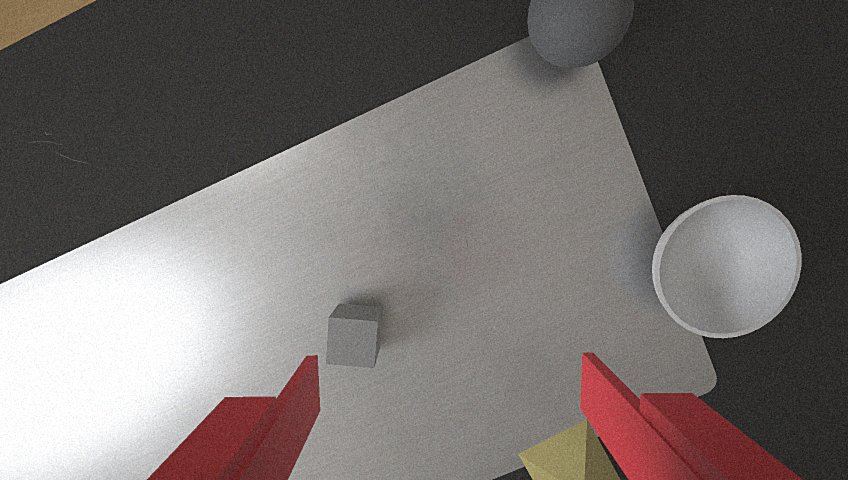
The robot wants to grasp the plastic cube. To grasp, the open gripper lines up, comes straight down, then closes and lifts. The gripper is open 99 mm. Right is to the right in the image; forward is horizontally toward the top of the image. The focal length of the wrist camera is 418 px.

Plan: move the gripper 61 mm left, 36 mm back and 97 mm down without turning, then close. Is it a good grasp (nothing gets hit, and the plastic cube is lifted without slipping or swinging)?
No.

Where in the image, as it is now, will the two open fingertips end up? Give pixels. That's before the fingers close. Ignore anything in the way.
[263, 363] and [421, 362]

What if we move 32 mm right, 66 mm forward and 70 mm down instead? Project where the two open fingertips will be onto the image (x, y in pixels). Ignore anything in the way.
[410, 200] and [599, 197]

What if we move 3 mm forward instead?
[319, 375] and [580, 373]
